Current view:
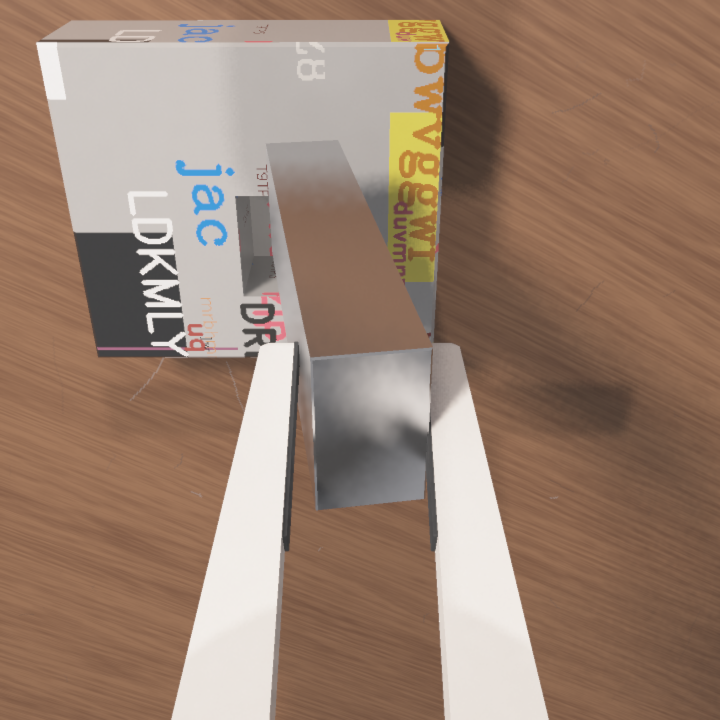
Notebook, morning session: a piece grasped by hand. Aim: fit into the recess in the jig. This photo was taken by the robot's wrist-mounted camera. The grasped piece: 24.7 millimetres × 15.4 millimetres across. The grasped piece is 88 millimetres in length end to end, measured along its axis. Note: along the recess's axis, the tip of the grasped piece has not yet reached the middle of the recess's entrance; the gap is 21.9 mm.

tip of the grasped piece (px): x=304, y=196
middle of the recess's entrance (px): x=276, y=247
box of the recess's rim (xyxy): [235, 195, 314, 296]
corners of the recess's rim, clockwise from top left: x=235, y=195, x=310, y=195, x=314, y=296, x=243, y=296
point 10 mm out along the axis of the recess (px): x=272, y=264
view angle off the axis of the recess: 24.9°
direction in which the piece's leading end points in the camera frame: [-0.16, -0.52, 0.84]
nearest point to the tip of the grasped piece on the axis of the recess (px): x=268, y=286
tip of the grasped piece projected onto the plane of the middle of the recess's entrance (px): x=309, y=164
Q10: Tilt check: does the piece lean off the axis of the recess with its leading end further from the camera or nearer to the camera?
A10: further
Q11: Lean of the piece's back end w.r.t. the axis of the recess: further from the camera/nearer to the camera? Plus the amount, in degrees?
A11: 2.3° nearer
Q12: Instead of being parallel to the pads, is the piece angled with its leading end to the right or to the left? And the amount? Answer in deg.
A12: 9.0° left
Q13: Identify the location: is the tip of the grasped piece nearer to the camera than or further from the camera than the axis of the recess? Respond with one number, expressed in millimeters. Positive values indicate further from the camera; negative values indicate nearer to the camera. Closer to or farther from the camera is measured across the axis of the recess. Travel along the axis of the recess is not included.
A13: -24
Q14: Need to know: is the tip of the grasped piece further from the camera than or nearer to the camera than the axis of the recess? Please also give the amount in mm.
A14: 24 mm nearer
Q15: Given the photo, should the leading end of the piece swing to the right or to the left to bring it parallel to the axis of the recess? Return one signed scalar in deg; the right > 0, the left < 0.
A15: +8.8
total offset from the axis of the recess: 24 mm
